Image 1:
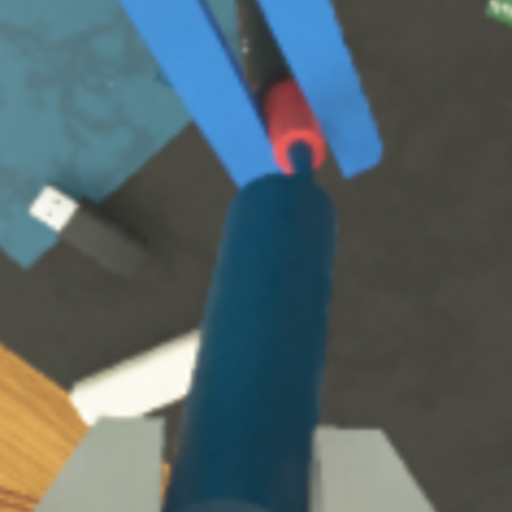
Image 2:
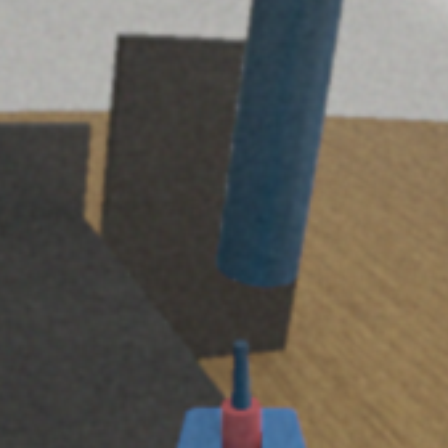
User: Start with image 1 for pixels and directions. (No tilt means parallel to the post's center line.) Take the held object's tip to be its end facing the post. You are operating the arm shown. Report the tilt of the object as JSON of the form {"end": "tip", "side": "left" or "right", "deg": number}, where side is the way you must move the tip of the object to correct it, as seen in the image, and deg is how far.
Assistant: {"end": "tip", "side": "left", "deg": 8}
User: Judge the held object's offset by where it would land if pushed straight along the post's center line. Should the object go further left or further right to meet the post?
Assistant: right
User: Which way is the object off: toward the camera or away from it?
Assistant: Toward the camera, 2.4 mm.
